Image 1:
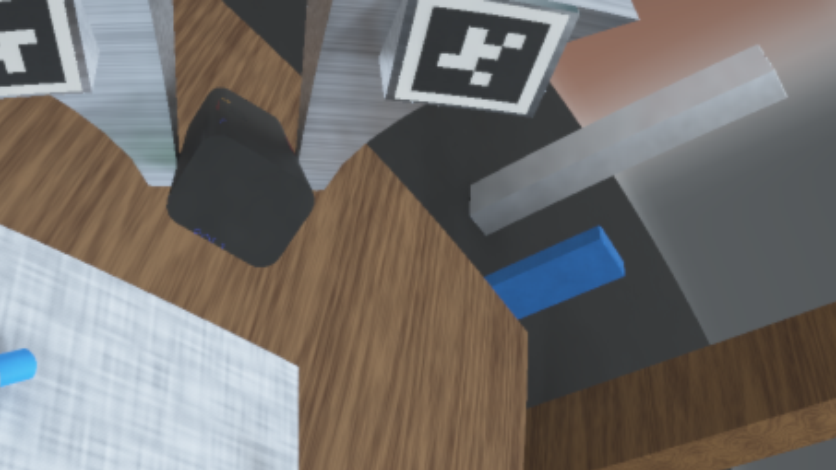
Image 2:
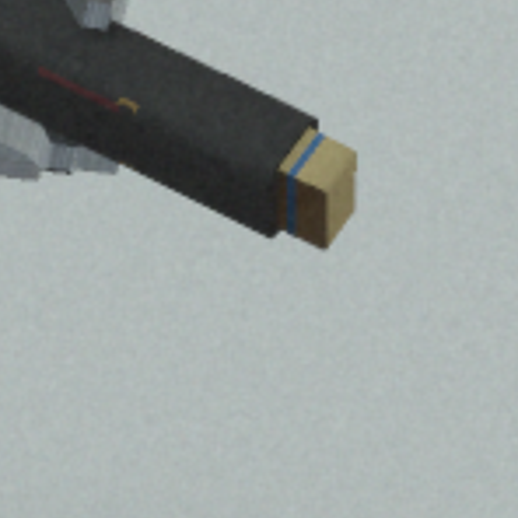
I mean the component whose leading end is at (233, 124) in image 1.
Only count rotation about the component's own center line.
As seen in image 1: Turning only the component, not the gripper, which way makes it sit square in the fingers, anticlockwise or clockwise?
anticlockwise
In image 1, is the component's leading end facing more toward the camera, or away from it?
away
